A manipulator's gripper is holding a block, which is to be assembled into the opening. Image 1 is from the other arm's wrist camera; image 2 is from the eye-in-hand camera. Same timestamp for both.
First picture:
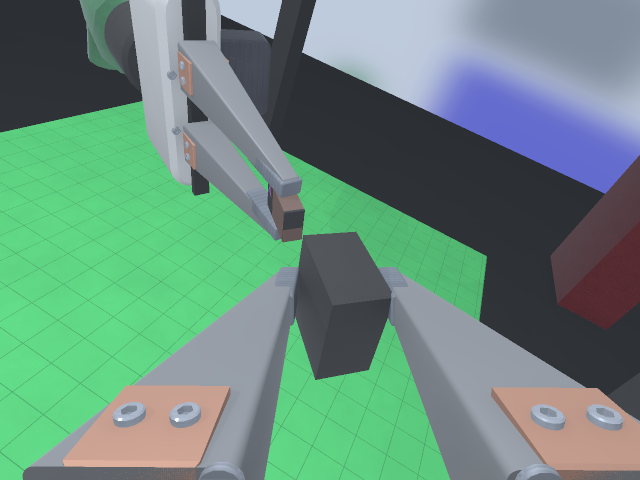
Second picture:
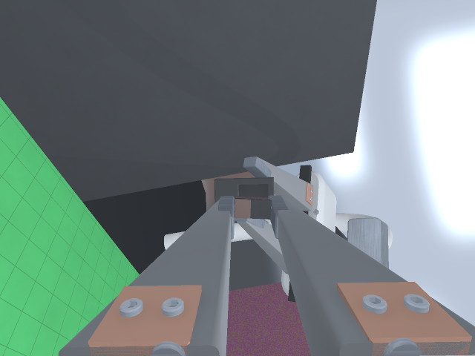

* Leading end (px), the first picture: (293,226)
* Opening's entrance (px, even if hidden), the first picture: (326,259)
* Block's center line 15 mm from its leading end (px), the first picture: (283,205)
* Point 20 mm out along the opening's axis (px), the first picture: (312,229)
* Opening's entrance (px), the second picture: (252,192)
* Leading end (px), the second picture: (250,204)
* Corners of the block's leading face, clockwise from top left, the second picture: (235,196), (266,197), (265,213), (234,212)
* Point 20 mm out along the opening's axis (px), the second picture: (251,191)
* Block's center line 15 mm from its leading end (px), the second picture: (251,207)
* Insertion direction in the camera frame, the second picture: [0.10, 0.08, 0.99]
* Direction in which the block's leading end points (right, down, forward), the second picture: [0.01, 0.02, 1.00]
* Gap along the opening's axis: 23 mm
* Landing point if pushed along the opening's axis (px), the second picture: (252,204)
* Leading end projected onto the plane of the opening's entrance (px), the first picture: (307,262)

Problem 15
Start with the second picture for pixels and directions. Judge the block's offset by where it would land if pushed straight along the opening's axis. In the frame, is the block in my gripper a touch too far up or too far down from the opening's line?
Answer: down

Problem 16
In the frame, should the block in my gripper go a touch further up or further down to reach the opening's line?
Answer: up

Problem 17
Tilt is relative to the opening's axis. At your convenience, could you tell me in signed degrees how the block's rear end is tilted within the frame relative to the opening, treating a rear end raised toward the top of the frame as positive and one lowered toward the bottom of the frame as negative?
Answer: -4°

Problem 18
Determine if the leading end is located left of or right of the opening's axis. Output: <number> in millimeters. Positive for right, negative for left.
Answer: 0

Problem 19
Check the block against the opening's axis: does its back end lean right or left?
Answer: Right

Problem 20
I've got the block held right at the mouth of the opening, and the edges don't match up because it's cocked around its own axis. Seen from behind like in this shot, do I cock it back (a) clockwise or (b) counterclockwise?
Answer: b

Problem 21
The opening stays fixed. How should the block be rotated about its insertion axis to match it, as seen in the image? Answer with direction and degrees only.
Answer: counterclockwise 4 degrees

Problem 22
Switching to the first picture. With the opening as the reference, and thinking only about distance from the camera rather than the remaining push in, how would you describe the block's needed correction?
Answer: Further from the camera

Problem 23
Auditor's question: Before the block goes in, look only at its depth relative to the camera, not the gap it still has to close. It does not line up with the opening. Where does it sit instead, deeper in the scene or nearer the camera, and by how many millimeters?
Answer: Nearer the camera, 3 mm

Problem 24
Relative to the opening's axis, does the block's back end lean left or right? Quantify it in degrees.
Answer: 1 degree left
